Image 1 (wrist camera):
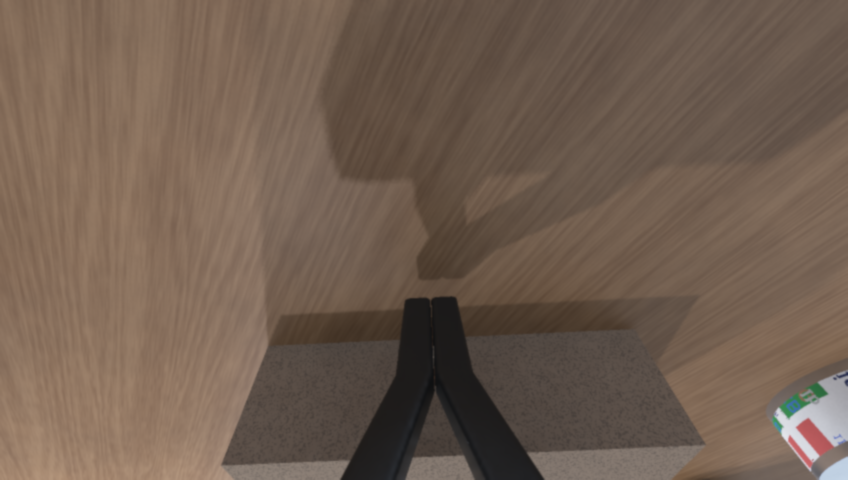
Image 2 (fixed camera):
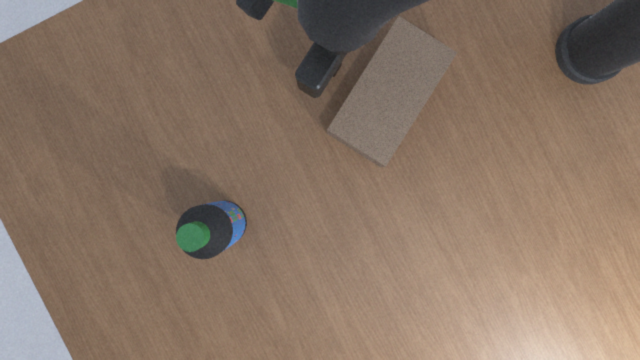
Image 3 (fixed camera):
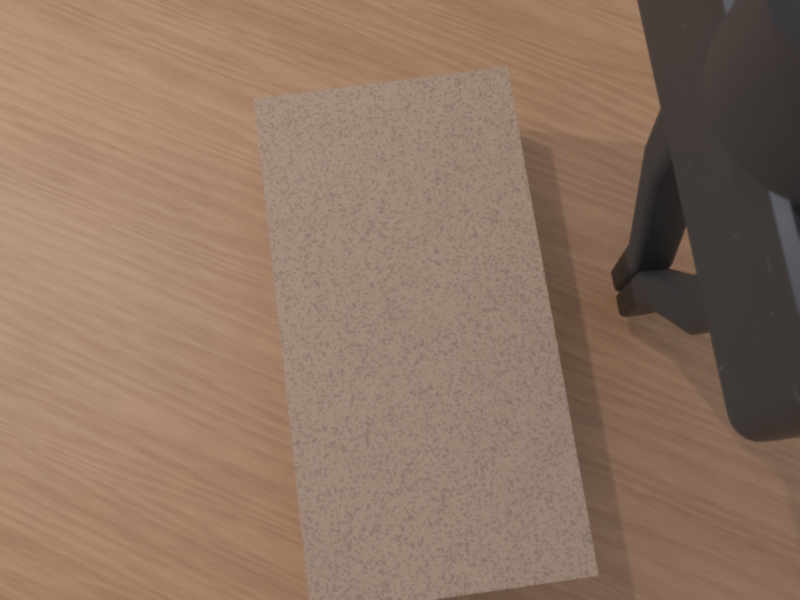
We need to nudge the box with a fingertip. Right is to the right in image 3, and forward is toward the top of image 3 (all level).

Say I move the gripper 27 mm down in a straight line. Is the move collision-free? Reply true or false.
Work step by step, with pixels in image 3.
Path of the gripper's tip: (633, 290) to (616, 307)
Height above the table: 16 mm to -12 mm
After 16 mm, a finger hits the table at (640, 294).
Answer: false
